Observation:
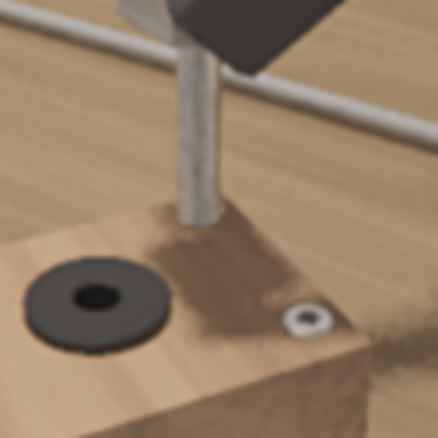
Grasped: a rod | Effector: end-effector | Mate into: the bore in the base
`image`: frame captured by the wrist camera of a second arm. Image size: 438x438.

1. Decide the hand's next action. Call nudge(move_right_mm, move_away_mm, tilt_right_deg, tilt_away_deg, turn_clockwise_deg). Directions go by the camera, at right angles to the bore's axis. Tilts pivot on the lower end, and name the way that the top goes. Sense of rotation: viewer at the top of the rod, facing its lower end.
nudge(-12.3, -0.4, -1, -10, 0)

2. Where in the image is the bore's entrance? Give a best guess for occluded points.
[96, 295]

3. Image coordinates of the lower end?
[198, 219]

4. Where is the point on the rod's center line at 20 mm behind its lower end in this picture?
[199, 57]

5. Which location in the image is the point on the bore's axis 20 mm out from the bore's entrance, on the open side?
[91, 152]

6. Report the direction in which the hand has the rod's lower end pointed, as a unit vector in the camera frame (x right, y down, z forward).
[0.01, 0.96, 0.28]

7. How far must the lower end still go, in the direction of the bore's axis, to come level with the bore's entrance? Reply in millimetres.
10.4 mm

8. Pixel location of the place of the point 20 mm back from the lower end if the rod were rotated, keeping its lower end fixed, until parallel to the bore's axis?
[197, 68]

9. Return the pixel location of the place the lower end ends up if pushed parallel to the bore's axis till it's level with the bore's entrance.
[198, 292]
